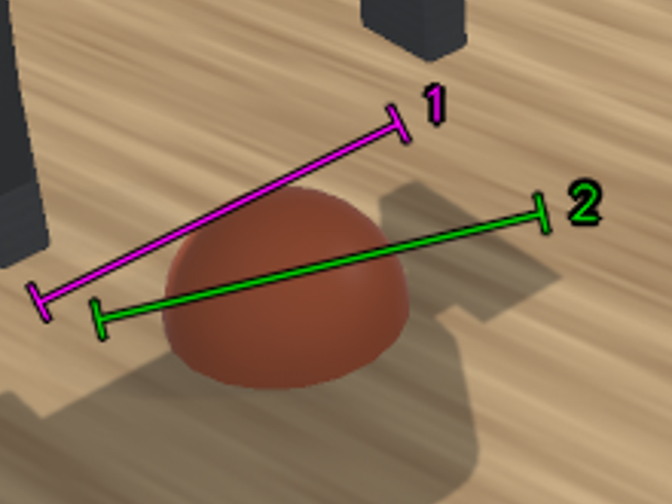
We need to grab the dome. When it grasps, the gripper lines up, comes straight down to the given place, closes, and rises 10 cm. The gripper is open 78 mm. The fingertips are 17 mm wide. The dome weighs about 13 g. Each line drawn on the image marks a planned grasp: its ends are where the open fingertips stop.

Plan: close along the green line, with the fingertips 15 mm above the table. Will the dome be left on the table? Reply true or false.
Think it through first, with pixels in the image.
Open fingertips: [98, 319] and [542, 213]
Way in: clear.
The fingers overlap it by 7 mm from their tips.
They meet a corner or a slope.
That's too steep for friction to hold.
Answer: true
